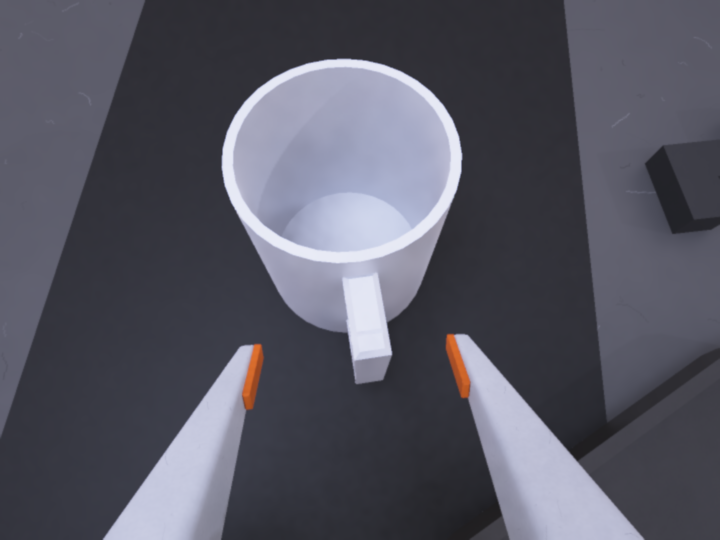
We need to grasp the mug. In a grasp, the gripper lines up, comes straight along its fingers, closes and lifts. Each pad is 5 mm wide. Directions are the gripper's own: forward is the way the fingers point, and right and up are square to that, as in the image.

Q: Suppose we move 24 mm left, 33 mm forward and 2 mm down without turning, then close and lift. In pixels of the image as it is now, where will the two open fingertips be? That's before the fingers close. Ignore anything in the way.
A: (207, 296) and (358, 289)

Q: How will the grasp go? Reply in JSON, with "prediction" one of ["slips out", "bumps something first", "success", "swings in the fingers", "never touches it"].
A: {"prediction": "bumps something first"}

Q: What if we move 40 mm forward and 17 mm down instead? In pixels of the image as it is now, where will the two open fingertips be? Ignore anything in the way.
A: (284, 318) and (421, 311)

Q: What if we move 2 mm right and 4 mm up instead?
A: (269, 339) and (455, 330)

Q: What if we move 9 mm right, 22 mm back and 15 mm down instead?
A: (293, 449) and (494, 438)

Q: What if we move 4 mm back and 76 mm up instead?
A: (206, 54) and (472, 44)

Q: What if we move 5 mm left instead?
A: (243, 352) and (428, 342)

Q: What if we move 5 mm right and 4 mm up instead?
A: (278, 339) and (464, 330)

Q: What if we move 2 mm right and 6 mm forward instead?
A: (272, 336) and (448, 327)

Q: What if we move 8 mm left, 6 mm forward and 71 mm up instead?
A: (185, 78) and (423, 69)
